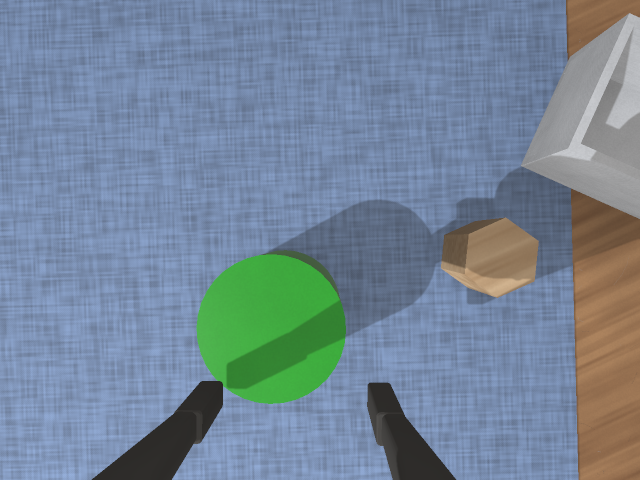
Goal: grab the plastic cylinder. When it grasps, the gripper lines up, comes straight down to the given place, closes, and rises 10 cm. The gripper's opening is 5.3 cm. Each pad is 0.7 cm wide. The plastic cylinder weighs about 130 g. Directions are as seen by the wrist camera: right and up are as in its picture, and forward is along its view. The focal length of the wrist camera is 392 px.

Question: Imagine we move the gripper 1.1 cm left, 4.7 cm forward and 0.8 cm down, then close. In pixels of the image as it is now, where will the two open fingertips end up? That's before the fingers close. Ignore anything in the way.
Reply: (223, 373) and (332, 374)

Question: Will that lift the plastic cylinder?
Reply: No
